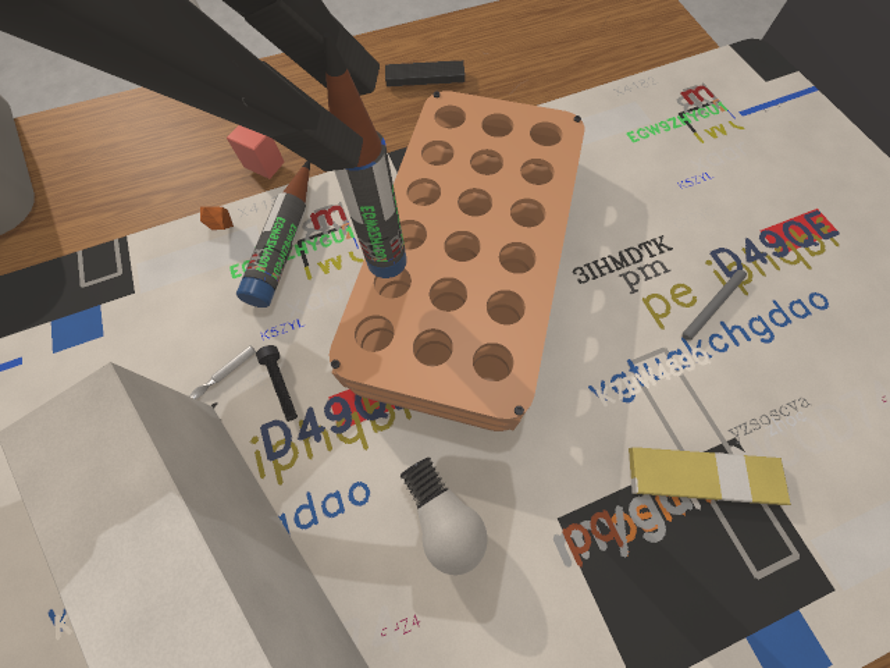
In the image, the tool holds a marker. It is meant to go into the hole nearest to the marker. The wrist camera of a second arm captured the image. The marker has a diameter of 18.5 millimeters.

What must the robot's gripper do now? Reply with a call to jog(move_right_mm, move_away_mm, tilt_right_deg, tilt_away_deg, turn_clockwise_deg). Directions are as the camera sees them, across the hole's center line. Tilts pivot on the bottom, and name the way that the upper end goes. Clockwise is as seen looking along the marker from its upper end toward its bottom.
jog(0.0, -0.1, 0, 0, 0)

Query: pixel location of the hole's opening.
(392, 281)

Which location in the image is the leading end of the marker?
(387, 261)

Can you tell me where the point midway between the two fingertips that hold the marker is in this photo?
(352, 119)

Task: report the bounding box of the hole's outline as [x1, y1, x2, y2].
[373, 265, 411, 298]

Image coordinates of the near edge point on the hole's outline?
(396, 297)

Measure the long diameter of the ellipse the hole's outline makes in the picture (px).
38 px

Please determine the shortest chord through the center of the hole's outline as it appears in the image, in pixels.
33 px

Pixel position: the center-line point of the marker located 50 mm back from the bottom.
(367, 187)

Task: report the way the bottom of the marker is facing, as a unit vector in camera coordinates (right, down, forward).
[0.02, 0.38, 0.93]

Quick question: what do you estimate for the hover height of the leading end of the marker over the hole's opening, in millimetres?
18.3 mm

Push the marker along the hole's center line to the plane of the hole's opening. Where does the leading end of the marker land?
(392, 281)

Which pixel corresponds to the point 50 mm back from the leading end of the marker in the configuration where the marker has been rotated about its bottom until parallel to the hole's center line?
(367, 187)

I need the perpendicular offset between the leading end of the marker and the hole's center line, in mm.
0.1 mm
